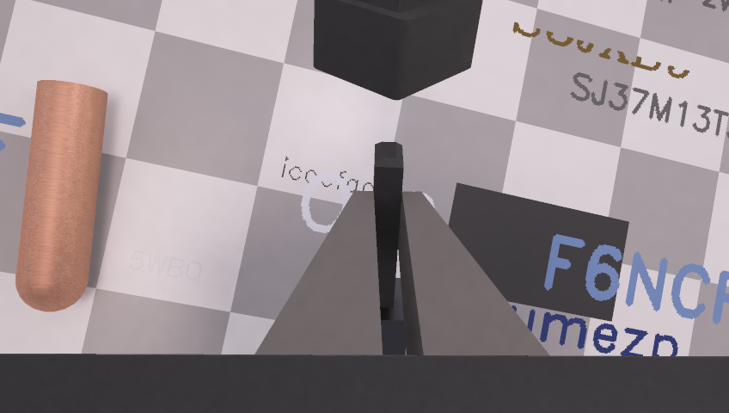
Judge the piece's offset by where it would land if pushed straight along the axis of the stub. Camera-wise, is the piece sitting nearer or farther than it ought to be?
nearer
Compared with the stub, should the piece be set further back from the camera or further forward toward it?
Further back
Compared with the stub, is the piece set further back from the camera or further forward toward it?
Further forward
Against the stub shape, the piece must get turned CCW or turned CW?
CCW
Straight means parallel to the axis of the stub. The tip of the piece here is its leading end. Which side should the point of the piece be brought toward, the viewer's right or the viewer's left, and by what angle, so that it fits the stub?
The viewer's right, 2°
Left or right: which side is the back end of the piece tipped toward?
Right
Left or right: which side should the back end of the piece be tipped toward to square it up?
Left
